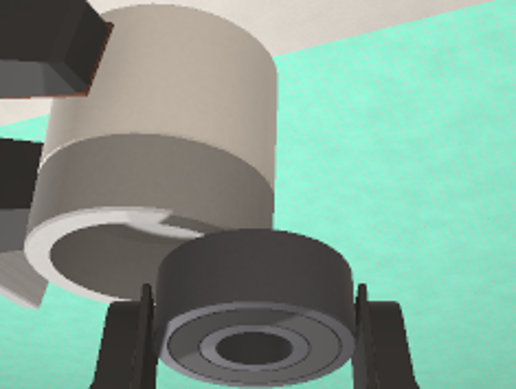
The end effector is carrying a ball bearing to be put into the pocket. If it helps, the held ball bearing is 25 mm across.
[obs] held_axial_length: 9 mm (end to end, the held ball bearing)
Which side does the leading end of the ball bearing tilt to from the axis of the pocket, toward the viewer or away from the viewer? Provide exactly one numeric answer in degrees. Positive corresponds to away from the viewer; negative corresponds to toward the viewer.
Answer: 7
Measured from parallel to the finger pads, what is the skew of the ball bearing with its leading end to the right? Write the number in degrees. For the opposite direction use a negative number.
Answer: 0
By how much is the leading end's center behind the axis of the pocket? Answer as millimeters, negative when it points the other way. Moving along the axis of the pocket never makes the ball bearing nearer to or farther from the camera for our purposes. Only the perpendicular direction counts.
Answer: -2.7
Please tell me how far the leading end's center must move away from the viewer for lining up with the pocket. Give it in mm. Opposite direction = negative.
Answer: 2.7
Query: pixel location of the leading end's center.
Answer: (254, 281)
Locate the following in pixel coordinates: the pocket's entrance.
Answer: (149, 267)
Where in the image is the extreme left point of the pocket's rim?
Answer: (50, 260)
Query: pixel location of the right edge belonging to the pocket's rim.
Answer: (246, 274)
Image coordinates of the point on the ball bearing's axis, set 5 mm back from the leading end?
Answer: (254, 316)
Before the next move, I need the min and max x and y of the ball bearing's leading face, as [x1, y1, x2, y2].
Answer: [157, 228, 352, 325]
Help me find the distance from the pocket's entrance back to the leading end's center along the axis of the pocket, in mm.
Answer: 2.1
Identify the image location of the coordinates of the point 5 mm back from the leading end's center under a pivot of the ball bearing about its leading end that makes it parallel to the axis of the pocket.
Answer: (253, 318)
